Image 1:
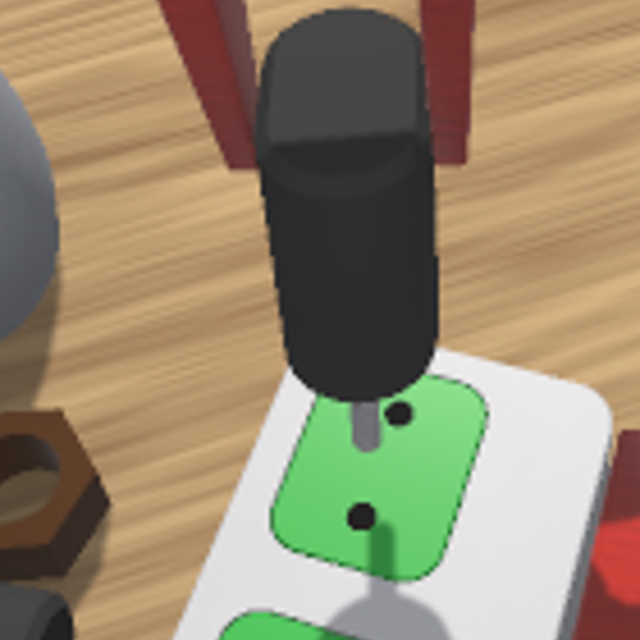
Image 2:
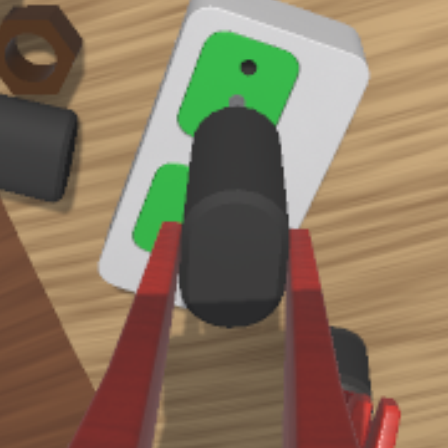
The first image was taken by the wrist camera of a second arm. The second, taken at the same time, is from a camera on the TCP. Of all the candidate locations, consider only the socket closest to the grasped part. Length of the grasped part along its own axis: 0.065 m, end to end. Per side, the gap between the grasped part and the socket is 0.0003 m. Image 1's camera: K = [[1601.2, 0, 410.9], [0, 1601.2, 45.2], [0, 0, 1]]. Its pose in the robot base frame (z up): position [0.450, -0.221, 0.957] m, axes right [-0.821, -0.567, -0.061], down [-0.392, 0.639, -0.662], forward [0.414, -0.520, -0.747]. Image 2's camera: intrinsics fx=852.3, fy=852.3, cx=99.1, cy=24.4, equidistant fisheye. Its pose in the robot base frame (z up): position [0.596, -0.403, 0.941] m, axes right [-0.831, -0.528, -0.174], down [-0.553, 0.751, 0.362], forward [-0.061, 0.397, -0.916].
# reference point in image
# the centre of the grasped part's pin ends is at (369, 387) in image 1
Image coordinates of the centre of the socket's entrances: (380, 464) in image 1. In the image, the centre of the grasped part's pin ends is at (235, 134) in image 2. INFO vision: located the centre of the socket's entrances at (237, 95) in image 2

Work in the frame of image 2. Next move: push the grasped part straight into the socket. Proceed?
Not yet. Tilt the grasped part's rear end 4.6 degrees to the far side, pivoting on its tip. Roll it 17.5 degrees clockwise, as seen from its rear end. Then slide it straight in.
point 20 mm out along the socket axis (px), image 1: (371, 403)
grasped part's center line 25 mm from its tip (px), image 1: (360, 286)
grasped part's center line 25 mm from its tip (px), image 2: (235, 176)
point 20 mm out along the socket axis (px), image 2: (235, 127)
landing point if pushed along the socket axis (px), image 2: (237, 94)
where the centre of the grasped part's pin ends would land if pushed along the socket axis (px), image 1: (381, 462)
